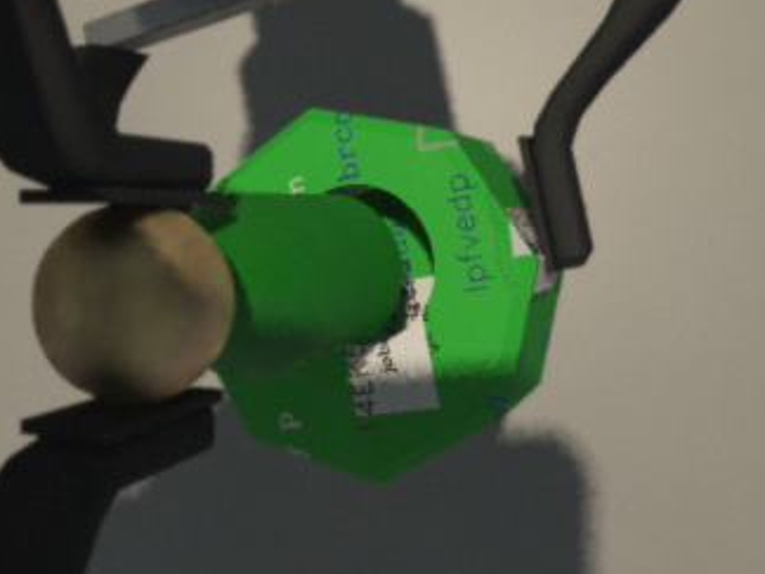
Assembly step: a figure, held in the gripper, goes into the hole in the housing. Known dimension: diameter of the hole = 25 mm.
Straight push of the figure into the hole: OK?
Yes. It's lined up and straight, so slide it straight in.
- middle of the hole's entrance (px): [355, 264]
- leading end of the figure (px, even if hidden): [331, 269]
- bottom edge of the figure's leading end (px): [343, 341]
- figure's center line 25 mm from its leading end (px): [250, 282]
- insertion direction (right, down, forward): [0.46, 0.00, 0.89]
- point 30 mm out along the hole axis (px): [268, 278]
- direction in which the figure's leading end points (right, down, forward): [0.47, 0.00, 0.88]
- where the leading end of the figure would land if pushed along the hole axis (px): [352, 266]
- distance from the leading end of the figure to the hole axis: 0.7 mm
